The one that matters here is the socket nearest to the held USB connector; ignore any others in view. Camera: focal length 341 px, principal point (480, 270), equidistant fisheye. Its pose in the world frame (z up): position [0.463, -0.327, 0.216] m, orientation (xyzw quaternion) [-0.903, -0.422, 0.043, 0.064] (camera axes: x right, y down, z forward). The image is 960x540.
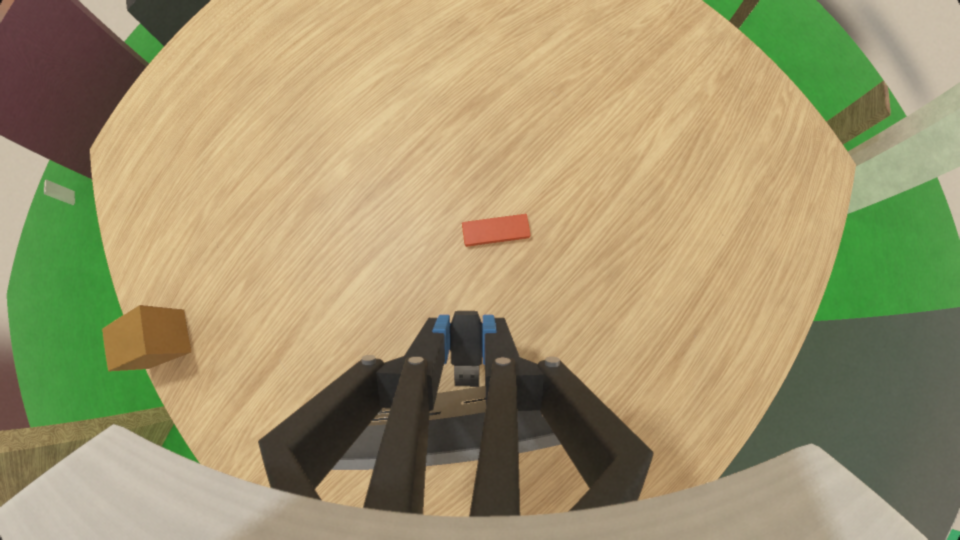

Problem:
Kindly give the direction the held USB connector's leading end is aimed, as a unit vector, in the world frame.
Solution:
[0.73, -0.62, -0.31]
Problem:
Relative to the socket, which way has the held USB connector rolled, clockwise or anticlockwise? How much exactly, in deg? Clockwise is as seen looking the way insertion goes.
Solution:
0°
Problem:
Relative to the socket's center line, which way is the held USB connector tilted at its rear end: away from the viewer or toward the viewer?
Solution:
toward
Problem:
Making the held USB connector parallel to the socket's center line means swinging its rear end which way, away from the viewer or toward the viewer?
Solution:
away
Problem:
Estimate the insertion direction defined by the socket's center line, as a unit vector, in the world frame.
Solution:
[0.87, -0.50, 0.00]
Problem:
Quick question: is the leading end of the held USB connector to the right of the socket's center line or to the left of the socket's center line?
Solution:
left
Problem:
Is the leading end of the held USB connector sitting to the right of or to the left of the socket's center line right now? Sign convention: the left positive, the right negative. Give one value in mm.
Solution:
2.9
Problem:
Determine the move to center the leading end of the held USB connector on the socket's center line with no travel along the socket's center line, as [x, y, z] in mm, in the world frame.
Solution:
[1.5, 2.5, 0.1]
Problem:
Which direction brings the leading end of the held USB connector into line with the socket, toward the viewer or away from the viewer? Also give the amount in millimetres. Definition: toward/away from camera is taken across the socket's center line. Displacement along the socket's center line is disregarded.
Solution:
Hard to tell from this view: probably between 4.0 mm toward and 6.0 mm away. A closer look or another angle would help.
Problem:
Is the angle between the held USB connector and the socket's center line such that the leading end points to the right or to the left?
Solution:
left
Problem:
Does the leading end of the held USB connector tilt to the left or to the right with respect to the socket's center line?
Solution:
left
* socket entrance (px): (476, 400)
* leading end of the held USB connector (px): (467, 384)
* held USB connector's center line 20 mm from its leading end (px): (466, 346)
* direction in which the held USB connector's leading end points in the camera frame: [0.00, 0.99, 0.16]
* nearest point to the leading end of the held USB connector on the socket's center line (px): (473, 383)
